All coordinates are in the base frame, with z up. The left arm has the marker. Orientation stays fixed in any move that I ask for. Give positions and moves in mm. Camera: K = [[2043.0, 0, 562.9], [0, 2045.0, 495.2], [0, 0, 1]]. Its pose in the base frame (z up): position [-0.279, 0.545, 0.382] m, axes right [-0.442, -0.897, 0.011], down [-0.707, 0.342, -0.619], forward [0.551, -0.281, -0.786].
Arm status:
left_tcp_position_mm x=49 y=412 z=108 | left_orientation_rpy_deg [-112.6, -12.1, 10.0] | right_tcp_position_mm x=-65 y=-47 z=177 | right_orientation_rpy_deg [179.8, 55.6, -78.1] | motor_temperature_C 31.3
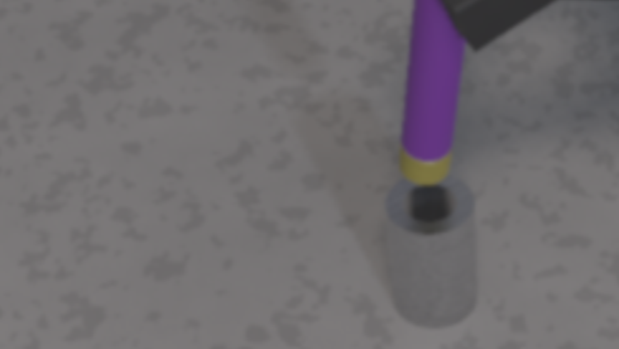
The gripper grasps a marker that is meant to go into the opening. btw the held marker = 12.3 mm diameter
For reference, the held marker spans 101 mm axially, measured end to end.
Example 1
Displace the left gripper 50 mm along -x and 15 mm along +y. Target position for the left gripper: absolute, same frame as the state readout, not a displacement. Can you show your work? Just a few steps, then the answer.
Now at x=49 y=412 z=108
Move by x=-50 y=15 z=0
x: 49 - 50 = -1
y: 412 + 15 = 427
z: 108 + 0 = 108
=> x=-1 y=427 z=108
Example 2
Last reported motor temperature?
31.3 C
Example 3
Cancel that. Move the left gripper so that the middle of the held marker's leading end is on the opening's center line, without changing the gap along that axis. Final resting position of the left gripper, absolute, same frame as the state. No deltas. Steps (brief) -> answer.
Now at x=49 y=412 z=108
Move by x=-2 y=0 z=0
x: 49 - 2 = 47
y: 412 + 0 = 412
z: 108 + 0 = 108
=> x=47 y=412 z=108
